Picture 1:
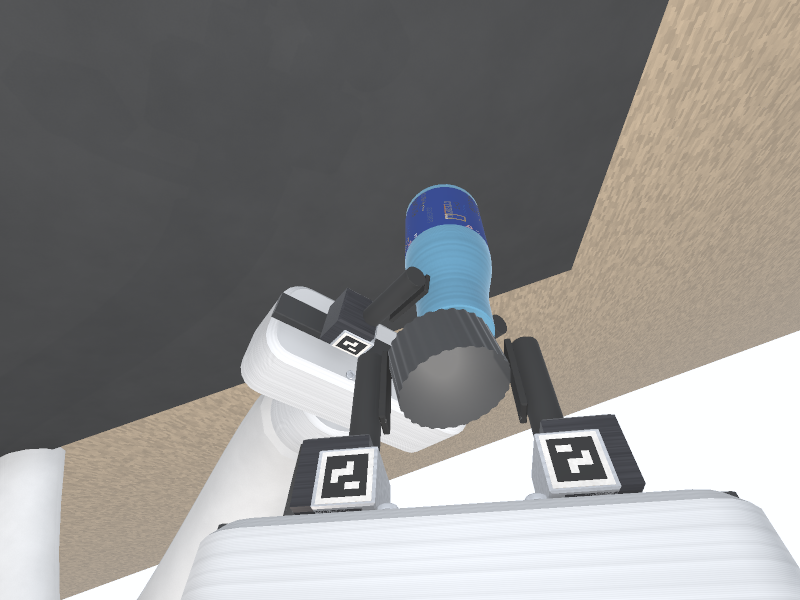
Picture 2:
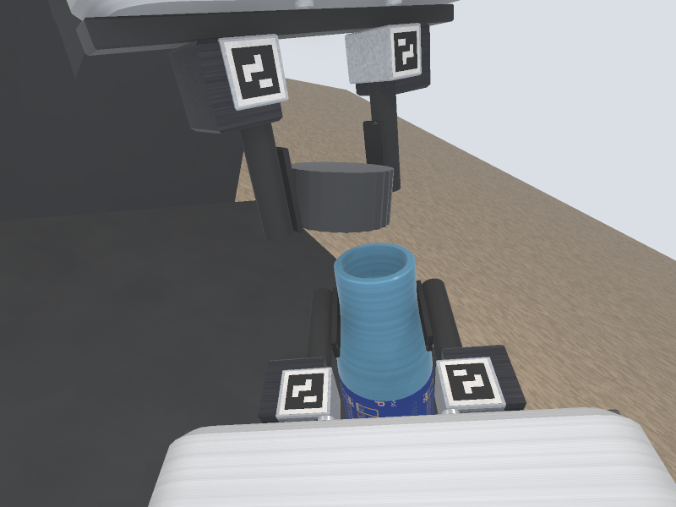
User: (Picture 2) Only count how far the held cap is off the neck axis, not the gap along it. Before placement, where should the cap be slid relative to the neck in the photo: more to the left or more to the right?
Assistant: It should be slid more to the right.

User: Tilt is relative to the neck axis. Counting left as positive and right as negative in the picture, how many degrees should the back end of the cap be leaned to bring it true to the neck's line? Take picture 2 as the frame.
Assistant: 9°

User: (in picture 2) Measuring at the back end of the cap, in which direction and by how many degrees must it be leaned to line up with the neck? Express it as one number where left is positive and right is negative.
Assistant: +9°

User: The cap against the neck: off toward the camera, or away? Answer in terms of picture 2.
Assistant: away

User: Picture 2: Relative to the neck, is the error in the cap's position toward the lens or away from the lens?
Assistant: Away from the lens

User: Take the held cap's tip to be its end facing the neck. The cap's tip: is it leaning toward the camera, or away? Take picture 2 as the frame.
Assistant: toward
